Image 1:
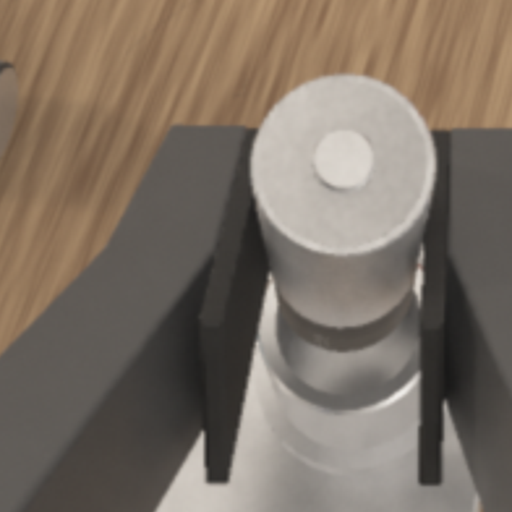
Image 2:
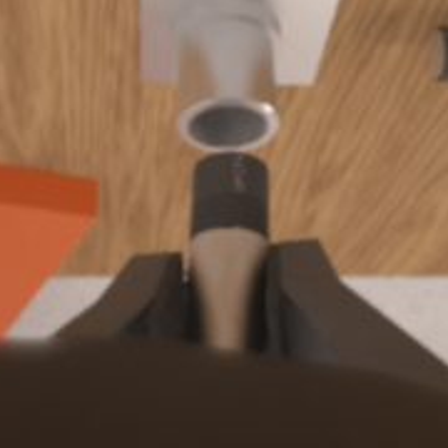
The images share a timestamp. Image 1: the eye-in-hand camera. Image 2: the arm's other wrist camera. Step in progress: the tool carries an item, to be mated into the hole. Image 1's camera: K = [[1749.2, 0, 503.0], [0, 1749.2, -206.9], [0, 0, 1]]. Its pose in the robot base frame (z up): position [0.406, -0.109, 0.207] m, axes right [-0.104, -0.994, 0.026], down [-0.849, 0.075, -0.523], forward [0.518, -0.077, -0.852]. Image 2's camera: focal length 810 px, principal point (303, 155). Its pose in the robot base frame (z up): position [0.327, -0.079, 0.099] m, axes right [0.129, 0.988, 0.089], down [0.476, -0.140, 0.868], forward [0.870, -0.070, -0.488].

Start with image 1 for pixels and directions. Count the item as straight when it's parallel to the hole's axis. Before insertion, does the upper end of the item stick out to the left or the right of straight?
right

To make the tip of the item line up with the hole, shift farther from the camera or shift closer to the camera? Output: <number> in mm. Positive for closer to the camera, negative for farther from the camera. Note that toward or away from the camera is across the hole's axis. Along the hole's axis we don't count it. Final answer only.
1.7

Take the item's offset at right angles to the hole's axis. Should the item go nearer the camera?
Yes

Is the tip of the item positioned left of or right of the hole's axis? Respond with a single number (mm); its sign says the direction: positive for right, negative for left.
0.4

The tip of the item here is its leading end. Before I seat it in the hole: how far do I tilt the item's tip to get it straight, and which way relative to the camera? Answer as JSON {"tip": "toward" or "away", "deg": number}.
{"tip": "toward", "deg": 6}

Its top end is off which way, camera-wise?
Toward the camera.

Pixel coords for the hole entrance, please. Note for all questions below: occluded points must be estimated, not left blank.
(348, 320)

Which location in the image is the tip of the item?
(344, 280)

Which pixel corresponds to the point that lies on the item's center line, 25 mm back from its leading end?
(344, 230)

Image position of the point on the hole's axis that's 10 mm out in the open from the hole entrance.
(343, 293)

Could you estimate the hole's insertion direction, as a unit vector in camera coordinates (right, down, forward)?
[-0.03, 0.52, 0.85]

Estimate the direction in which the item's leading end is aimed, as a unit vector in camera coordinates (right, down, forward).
[-0.08, 0.43, 0.90]

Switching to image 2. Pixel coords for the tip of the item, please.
(231, 171)

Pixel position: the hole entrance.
(228, 127)

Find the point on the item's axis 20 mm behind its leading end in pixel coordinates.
(229, 267)

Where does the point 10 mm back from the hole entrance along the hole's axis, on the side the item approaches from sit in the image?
(230, 174)

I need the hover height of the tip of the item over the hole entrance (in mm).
8.4

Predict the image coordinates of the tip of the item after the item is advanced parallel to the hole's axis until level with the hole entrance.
(229, 132)

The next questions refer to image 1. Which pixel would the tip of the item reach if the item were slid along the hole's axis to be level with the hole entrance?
(348, 303)

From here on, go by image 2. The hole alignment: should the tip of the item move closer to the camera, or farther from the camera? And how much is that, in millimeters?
1.8 mm closer

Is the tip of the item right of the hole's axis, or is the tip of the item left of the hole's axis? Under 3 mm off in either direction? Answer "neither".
neither
